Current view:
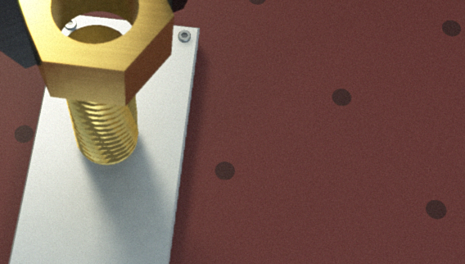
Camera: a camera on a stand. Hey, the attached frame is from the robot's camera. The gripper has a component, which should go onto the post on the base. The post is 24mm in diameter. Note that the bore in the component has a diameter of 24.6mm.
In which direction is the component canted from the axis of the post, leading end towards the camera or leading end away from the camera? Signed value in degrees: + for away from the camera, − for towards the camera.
-0.7

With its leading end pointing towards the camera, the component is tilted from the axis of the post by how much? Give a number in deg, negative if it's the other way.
0.7
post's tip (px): (94, 55)
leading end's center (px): (98, 46)
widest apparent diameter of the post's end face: 71 px
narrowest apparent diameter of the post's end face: 62 px
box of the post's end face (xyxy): [59, 25, 129, 87]
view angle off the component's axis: 32.4°
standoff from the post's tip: 0.43 cm
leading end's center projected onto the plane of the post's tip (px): (99, 53)
